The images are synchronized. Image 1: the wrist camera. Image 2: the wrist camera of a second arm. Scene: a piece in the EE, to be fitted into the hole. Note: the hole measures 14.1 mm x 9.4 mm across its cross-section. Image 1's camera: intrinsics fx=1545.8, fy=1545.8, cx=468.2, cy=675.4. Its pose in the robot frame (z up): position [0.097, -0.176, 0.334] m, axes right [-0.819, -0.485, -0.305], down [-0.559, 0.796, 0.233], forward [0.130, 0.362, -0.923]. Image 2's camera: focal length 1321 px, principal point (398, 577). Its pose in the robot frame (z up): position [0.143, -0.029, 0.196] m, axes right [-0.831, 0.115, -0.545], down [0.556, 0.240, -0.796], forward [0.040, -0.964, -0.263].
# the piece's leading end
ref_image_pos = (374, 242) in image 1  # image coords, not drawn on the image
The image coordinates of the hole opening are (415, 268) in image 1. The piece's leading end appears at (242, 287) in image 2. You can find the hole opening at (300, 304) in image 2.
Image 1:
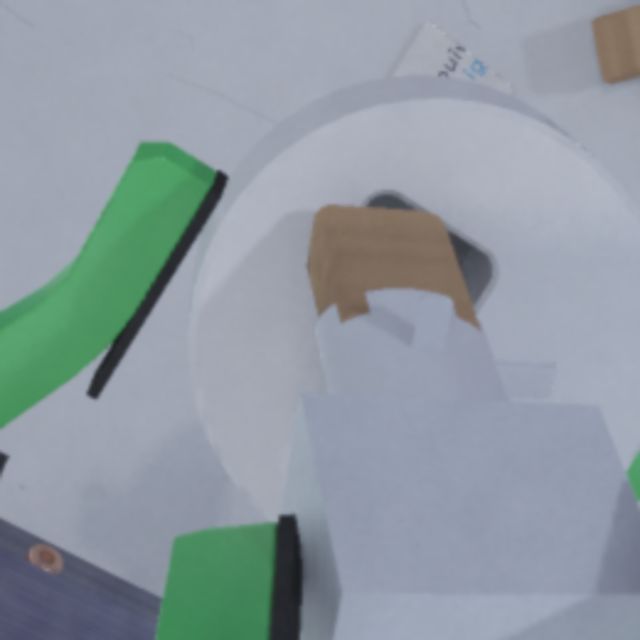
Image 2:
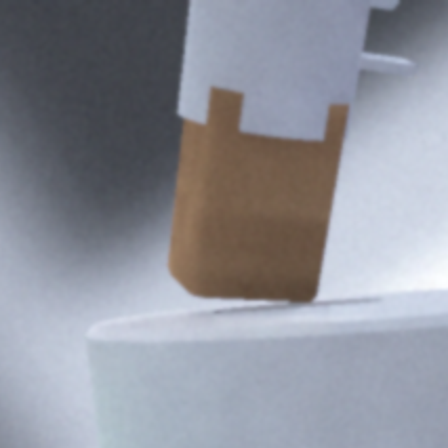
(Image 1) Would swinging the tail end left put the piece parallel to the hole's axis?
yes
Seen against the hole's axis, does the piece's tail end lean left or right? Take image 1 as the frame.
right
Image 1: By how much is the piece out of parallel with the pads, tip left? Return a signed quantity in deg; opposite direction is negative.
7
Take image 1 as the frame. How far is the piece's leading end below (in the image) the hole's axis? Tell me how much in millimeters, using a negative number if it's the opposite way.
-3
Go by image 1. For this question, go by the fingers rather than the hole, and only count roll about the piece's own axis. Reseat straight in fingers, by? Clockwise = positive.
-15°
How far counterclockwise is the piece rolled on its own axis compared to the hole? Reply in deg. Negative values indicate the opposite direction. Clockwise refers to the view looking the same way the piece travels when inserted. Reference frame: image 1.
25
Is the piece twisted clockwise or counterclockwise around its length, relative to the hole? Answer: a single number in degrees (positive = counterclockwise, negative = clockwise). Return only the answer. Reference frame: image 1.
25
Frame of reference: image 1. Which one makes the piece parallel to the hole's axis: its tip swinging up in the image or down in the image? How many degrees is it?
19° down
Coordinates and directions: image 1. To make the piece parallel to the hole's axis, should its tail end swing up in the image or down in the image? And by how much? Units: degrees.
19° up
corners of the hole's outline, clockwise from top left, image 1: (379, 186), (502, 265), (450, 346), (327, 271)
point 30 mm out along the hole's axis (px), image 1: (455, 362)
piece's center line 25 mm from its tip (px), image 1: (422, 408)
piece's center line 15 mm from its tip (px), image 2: (266, 115)
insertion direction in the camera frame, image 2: [0.07, 0.97, 0.25]
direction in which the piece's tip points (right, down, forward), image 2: [-0.19, 0.87, 0.46]
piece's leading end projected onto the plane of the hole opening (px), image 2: (244, 308)
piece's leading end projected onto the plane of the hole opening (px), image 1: (372, 237)
